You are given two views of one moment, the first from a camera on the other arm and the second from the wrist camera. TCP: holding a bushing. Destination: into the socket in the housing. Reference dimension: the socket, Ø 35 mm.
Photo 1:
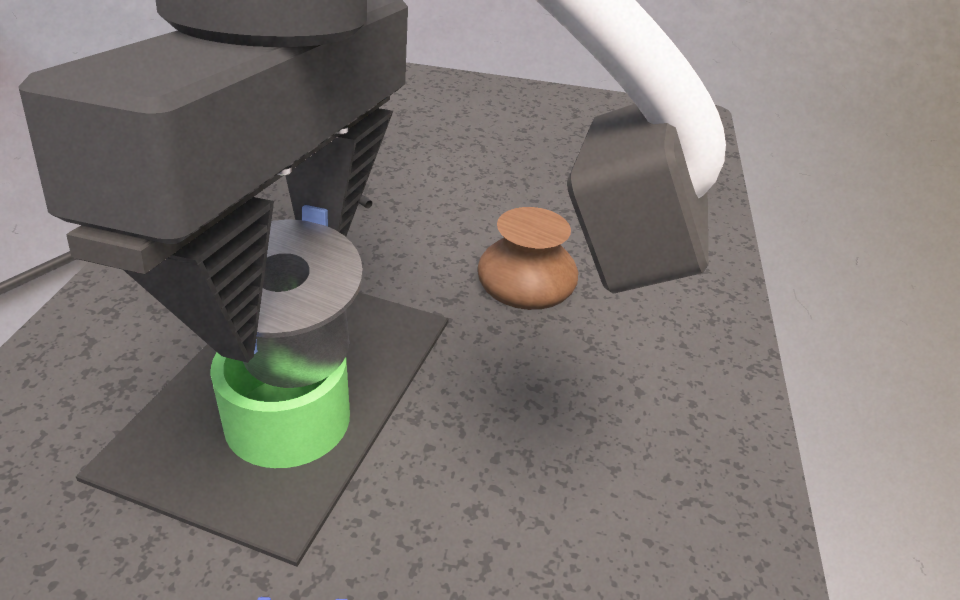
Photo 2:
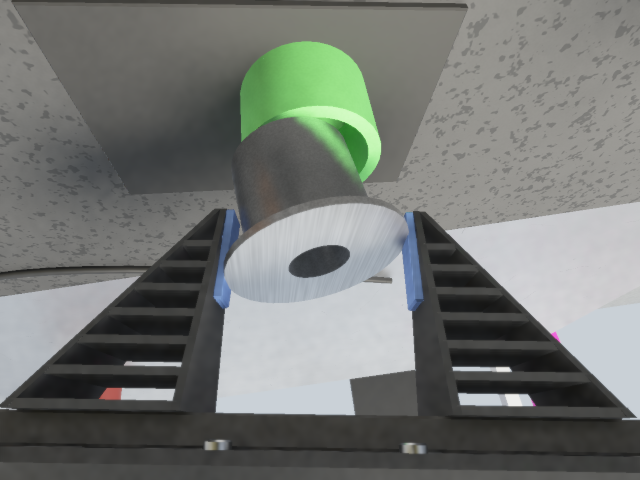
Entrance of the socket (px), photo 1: (279, 362)
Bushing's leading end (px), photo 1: (295, 344)
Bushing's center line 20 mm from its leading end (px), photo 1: (288, 303)
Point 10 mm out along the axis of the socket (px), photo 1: (276, 339)
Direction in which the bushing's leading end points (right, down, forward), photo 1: [-0.06, 0.68, 0.73]
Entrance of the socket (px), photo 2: (312, 161)
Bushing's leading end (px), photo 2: (290, 164)
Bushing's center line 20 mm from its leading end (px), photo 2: (306, 218)
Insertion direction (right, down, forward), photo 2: [-0.12, -0.87, 0.48]
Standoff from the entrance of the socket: 2.6 mm
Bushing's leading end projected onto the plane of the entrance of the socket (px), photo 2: (289, 157)
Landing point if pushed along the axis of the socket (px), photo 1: (296, 350)
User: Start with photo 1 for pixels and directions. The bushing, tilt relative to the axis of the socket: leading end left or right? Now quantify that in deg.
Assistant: 2.5 deg right
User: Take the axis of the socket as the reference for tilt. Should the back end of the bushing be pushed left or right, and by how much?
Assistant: Right, 2.5°
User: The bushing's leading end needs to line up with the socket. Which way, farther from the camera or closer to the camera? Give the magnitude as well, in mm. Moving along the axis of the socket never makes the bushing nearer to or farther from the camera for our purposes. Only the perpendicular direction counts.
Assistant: 4.4 mm closer
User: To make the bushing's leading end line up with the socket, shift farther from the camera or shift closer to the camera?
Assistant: Closer
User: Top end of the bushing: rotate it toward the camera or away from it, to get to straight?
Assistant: Away
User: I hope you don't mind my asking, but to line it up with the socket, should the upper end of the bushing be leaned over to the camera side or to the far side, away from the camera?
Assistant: Far side
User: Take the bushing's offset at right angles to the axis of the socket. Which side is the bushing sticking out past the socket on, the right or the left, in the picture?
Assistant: right
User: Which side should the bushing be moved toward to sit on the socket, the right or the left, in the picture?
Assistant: left
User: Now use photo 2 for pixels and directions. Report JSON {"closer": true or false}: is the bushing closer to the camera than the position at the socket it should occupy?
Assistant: {"closer": true}
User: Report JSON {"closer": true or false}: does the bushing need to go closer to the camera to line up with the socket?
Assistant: {"closer": false}
